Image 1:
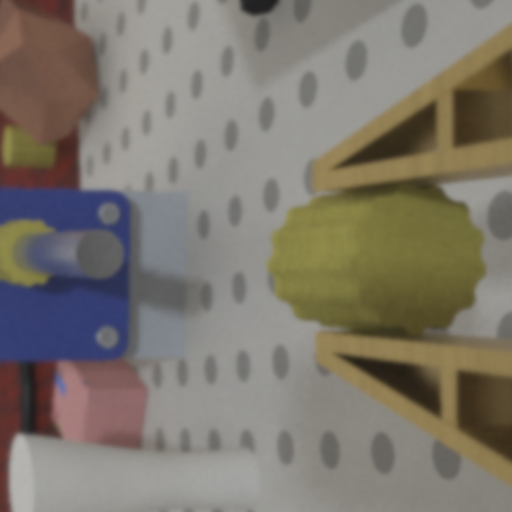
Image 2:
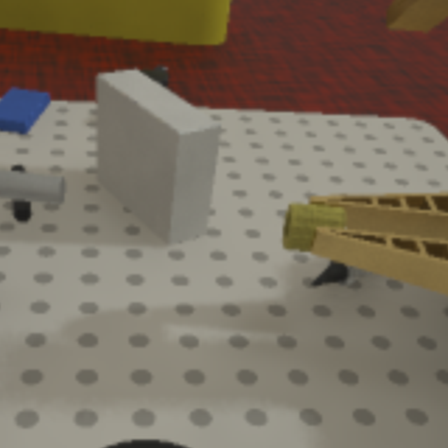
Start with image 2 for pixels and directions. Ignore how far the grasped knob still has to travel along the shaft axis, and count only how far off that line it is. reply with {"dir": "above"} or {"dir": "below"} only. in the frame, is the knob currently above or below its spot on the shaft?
{"dir": "below"}

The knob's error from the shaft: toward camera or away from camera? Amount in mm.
Away from camera, 1.4 mm.
